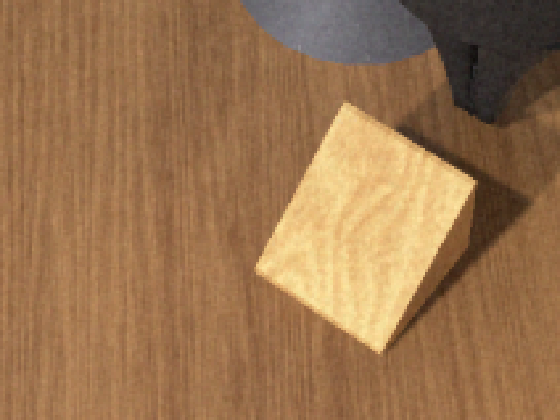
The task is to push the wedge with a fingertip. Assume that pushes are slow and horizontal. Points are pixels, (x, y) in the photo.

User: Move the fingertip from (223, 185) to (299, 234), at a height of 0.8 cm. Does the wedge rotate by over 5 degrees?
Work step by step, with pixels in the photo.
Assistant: In the photo, it goes mostly right.
The center of mass is at (375, 222). Projected to the push's height, it's at (375, 231).
The push's line passes below the center of mass.
Pushing right, below the center of mass, turns it counterclockwise.
Answer: Yes.
